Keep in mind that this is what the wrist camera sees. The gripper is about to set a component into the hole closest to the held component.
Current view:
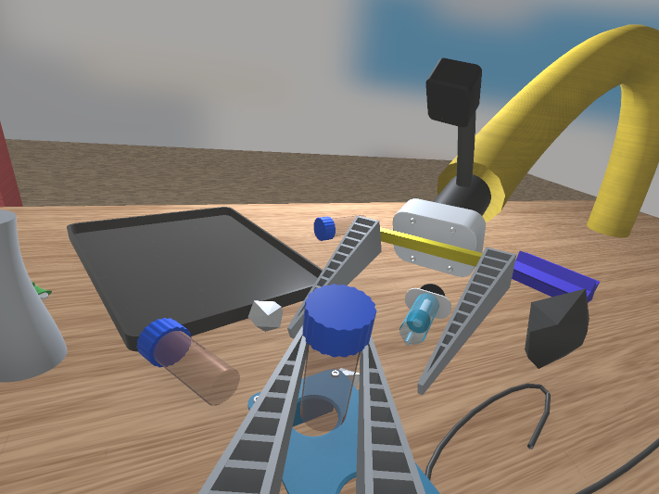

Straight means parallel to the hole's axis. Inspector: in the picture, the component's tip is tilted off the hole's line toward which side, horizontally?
Left
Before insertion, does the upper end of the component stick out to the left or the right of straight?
right
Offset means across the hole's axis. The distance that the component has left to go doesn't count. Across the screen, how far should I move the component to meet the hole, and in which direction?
4.6 mm to the left
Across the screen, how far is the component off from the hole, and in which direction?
4.6 mm to the right
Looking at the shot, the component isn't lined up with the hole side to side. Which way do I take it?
Left
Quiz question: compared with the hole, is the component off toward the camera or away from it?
Toward it
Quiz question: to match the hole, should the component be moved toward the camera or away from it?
Away from it
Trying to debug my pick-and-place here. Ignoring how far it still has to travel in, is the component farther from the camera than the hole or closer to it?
Closer
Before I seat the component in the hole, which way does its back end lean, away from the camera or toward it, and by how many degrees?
Toward the camera, by 7.3 degrees.
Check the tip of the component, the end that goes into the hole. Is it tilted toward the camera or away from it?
Away from it
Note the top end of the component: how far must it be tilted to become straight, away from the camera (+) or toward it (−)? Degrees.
7.3°
